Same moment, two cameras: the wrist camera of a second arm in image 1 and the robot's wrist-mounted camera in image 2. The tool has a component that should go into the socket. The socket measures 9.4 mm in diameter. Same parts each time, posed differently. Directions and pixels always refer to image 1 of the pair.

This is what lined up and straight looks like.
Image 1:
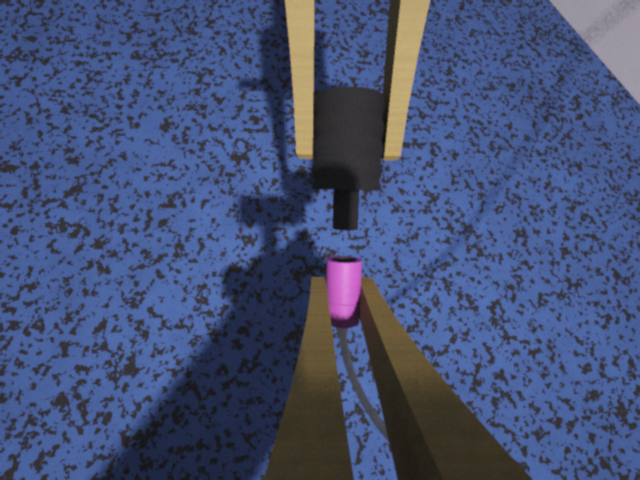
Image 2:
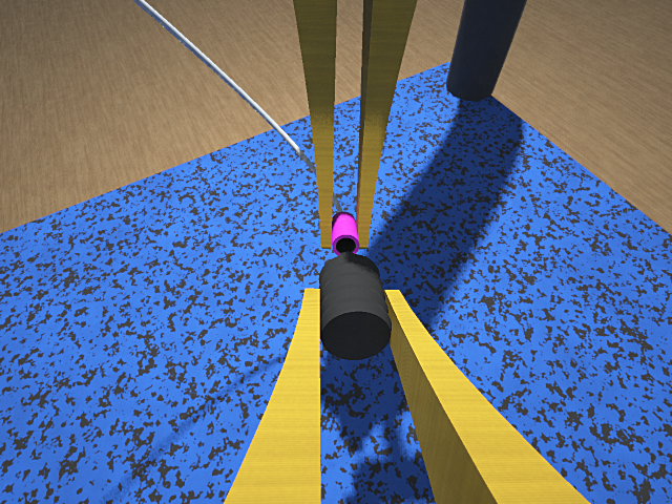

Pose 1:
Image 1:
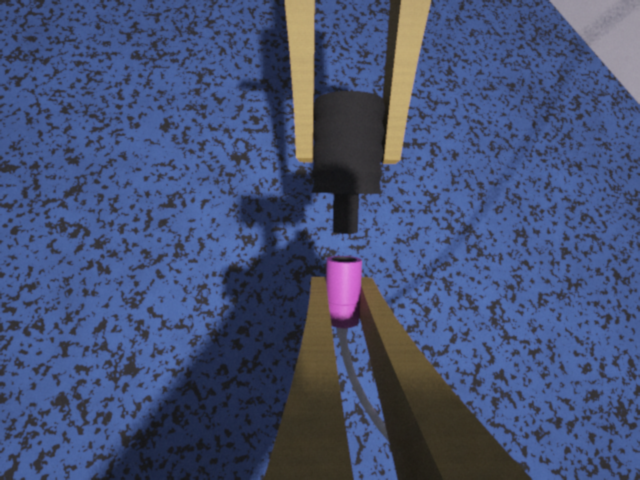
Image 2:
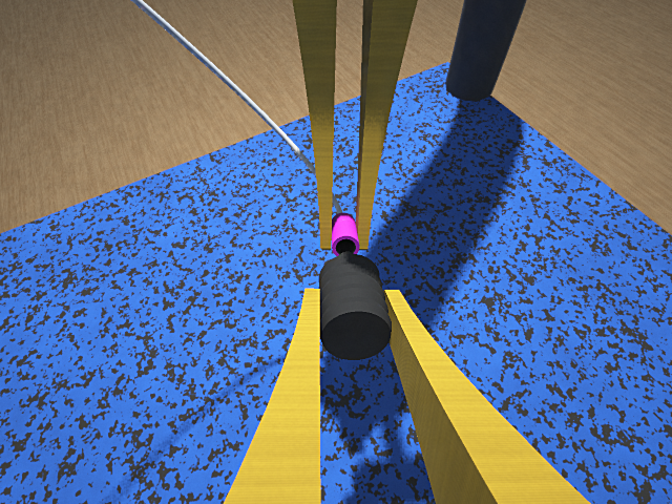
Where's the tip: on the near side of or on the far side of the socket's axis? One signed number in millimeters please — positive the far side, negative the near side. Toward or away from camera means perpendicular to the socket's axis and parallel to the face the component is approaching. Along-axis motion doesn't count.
0
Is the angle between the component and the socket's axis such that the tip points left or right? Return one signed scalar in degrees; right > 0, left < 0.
0.1
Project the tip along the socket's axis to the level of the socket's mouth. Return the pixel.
(344, 259)
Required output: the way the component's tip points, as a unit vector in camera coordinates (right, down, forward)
[-0.02, 0.99, 0.15]

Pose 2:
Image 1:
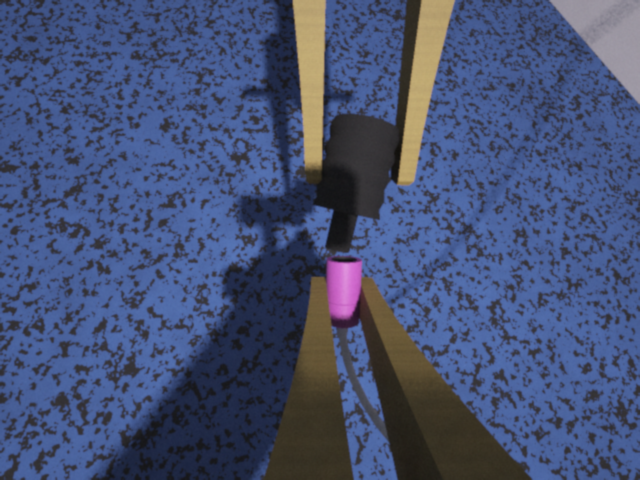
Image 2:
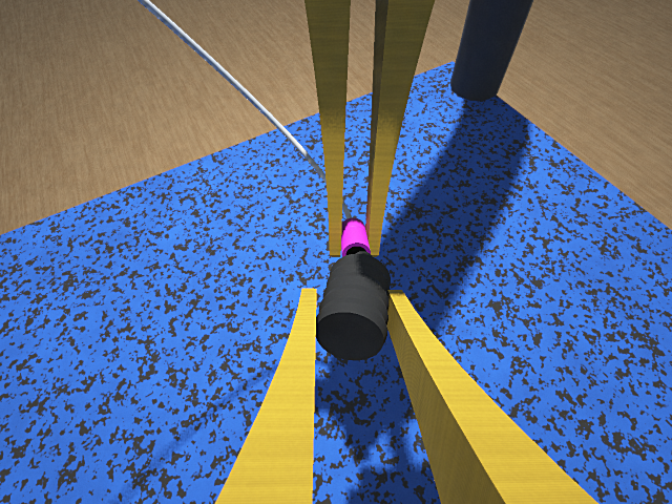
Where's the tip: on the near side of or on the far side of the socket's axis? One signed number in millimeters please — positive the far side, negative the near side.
0
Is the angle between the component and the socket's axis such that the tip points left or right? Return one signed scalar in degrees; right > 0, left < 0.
-11.6
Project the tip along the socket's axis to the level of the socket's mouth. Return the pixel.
(336, 259)
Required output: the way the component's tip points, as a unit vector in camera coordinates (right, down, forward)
[-0.22, 0.97, 0.12]

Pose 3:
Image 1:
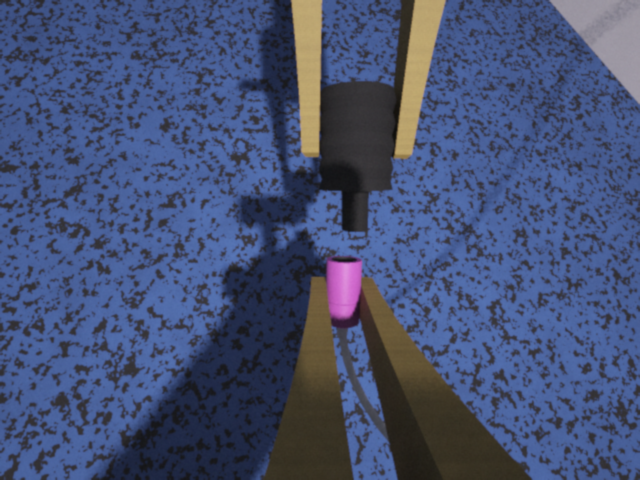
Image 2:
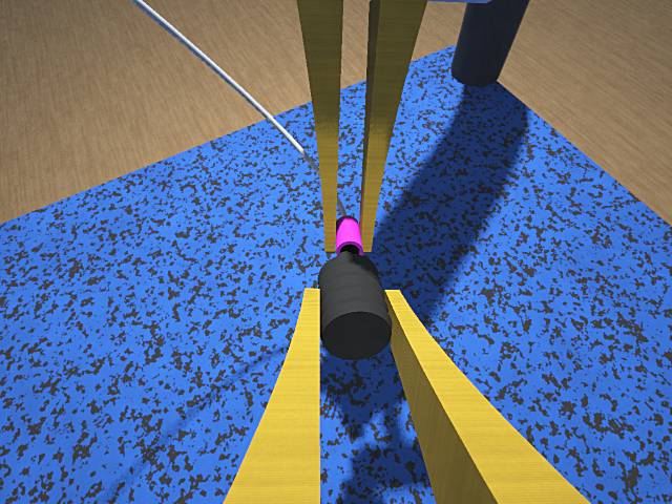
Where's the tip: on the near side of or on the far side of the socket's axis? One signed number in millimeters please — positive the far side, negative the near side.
-4
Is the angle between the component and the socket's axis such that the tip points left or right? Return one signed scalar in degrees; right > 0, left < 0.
1.0
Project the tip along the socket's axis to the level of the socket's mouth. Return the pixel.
(353, 262)
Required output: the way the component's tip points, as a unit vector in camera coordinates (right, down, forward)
[0.01, 0.98, 0.21]

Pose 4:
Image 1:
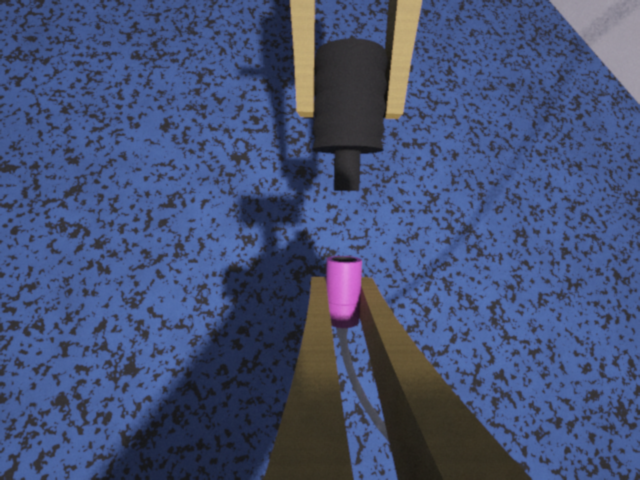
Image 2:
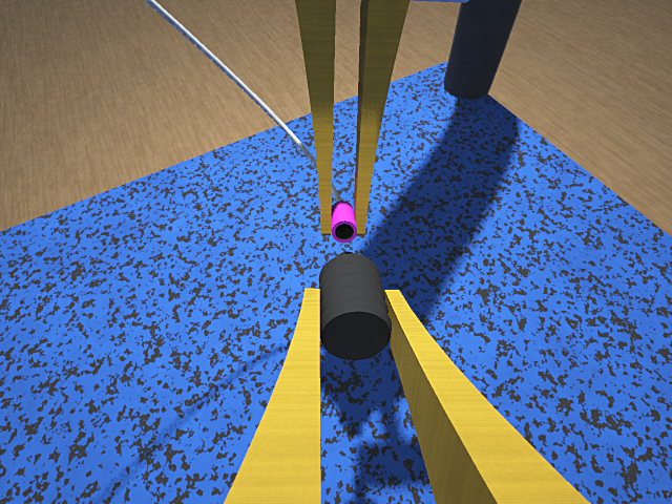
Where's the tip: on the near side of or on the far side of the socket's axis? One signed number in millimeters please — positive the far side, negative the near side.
0
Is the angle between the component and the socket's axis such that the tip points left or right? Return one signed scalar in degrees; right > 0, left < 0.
0.0
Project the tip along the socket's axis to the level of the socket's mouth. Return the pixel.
(344, 259)
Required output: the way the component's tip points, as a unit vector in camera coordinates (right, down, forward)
[-0.02, 0.99, 0.15]

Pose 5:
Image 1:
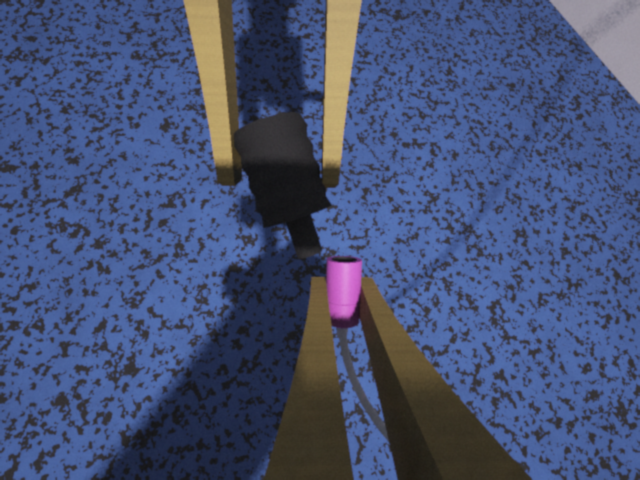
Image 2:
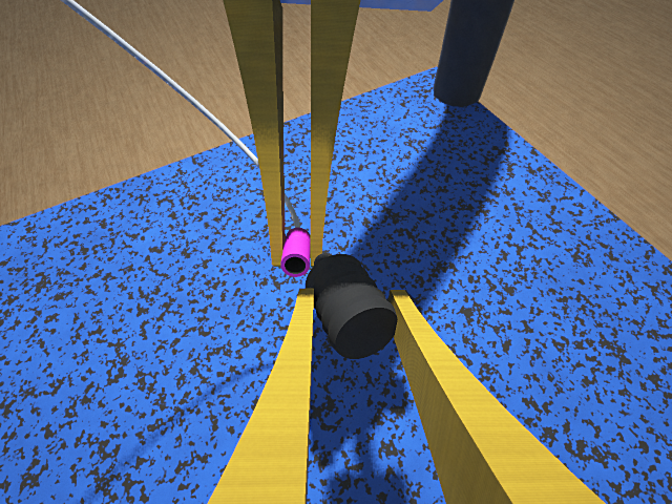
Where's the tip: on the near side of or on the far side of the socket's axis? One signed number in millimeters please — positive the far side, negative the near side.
-5
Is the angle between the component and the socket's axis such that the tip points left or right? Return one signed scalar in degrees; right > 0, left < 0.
18.7
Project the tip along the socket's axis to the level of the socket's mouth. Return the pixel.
(309, 261)
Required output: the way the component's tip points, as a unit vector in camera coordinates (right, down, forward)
[0.30, 0.94, 0.16]
